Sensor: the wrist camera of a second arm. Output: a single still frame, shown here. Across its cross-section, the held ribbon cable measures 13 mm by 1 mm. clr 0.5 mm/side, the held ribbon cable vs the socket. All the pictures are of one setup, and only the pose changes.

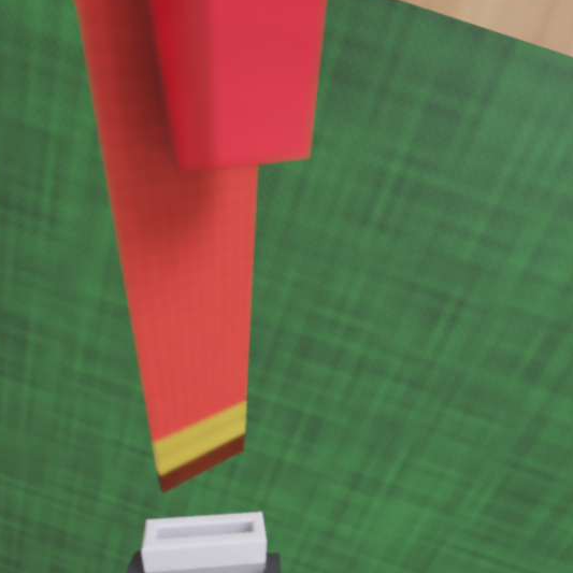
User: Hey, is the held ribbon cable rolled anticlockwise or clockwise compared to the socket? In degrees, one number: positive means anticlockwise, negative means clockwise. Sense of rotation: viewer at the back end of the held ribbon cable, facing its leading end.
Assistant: +30
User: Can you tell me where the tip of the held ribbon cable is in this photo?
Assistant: [204, 468]
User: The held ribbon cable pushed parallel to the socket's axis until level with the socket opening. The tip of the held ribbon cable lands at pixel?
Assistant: [206, 514]
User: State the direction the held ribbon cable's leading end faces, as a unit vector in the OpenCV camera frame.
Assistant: [-0.05, 0.76, 0.64]
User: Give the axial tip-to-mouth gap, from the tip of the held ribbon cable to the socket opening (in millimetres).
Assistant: 9 mm

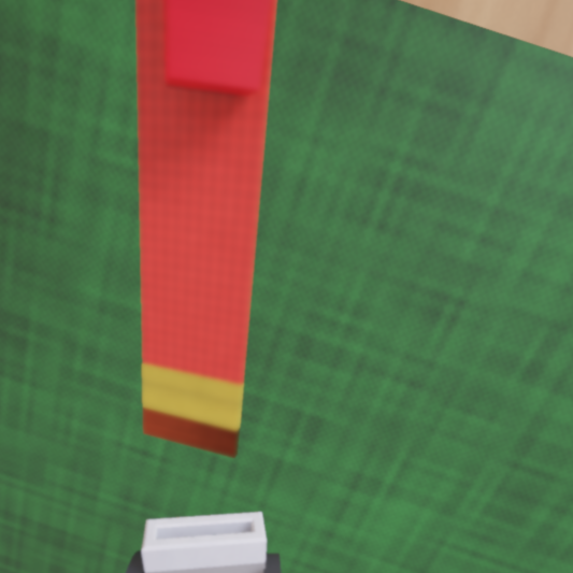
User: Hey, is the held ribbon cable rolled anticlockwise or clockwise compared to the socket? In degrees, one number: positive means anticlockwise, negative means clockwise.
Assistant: -25
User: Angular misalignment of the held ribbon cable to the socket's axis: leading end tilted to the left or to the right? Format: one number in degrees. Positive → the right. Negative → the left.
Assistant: -5
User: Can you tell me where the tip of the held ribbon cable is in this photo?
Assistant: [189, 443]
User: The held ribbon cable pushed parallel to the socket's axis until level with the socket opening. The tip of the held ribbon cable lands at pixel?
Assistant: [194, 523]
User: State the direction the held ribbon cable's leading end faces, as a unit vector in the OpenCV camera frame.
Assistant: [-0.09, 0.92, 0.39]
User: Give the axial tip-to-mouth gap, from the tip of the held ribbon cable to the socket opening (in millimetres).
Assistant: 15 mm

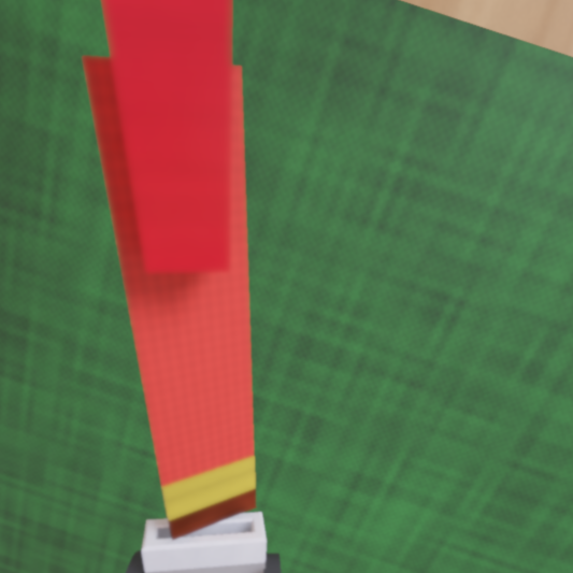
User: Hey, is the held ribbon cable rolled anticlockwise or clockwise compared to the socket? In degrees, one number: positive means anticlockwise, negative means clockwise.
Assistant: +20
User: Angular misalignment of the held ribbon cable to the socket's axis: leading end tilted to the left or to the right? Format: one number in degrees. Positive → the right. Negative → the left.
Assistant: +3
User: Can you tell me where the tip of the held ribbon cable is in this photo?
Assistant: [214, 521]
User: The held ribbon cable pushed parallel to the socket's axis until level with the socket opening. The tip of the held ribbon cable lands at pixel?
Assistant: [215, 525]
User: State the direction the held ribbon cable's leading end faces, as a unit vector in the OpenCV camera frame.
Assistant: [0.02, 0.87, 0.48]
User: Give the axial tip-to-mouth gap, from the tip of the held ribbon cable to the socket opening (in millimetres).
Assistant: 1 mm

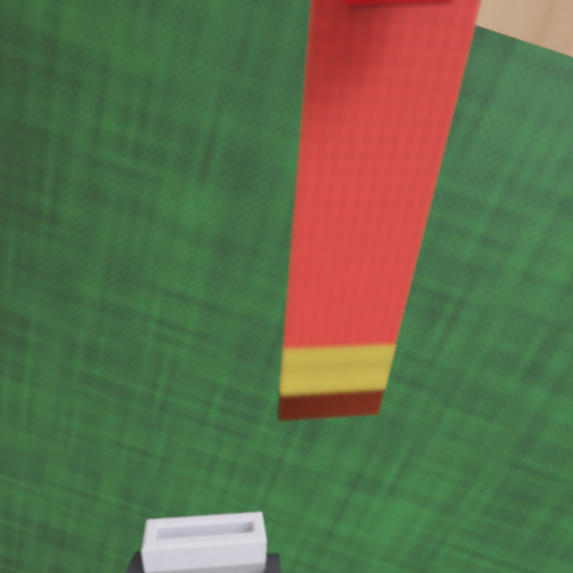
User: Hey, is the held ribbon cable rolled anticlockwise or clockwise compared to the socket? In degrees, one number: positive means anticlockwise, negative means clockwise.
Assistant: +2
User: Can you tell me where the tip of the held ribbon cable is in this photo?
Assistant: [328, 415]
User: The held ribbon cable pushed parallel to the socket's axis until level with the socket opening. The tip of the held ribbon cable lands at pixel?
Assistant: [313, 523]
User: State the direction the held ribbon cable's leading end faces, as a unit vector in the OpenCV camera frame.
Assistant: [-0.04, 0.84, 0.54]
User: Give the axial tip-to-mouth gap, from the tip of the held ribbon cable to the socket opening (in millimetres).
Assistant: 20 mm

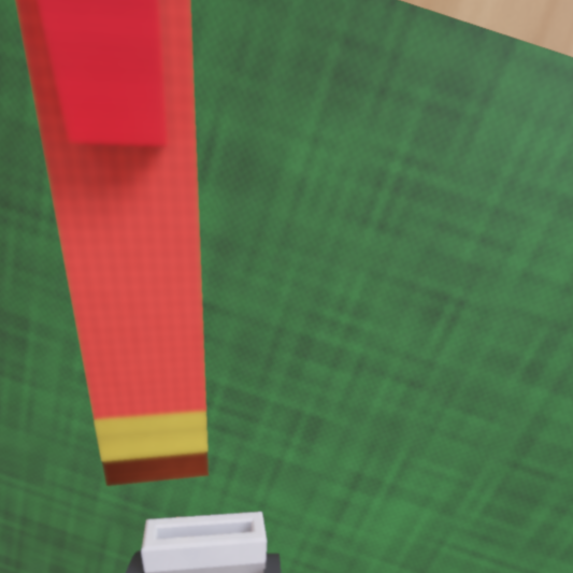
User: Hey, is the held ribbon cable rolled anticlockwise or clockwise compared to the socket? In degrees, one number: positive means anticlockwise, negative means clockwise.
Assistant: +4
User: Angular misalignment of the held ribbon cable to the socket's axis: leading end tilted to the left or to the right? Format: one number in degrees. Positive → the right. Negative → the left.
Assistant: 0
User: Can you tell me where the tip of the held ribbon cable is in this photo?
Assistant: [158, 478]
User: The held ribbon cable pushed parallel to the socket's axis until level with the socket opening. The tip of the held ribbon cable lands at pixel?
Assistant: [165, 531]
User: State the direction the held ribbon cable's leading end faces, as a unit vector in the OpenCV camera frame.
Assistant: [-0.02, 0.89, 0.45]
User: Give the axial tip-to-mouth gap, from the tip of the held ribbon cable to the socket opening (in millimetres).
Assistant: 10 mm

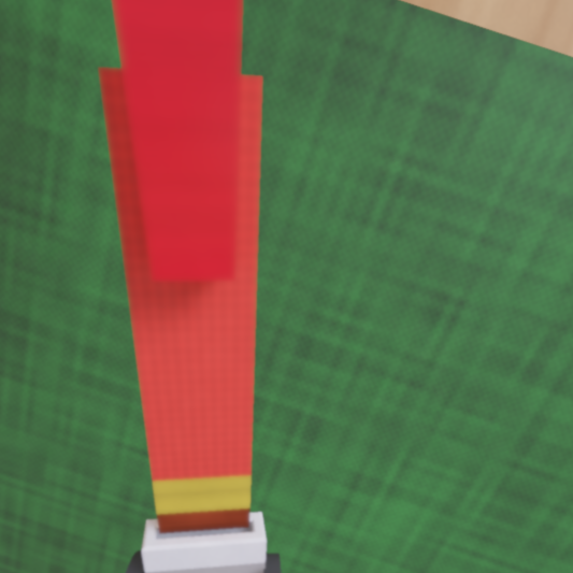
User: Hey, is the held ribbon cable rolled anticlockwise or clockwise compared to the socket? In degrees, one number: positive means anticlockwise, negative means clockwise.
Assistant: 0
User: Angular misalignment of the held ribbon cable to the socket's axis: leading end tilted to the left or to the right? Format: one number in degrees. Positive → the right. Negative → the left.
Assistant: 0
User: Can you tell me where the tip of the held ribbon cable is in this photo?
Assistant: [204, 527]
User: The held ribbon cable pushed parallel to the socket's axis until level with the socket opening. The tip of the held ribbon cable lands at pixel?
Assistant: [205, 528]
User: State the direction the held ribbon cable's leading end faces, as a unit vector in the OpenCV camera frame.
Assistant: [-0.03, 0.87, 0.49]
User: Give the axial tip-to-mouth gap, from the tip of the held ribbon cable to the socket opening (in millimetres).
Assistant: 0 mm
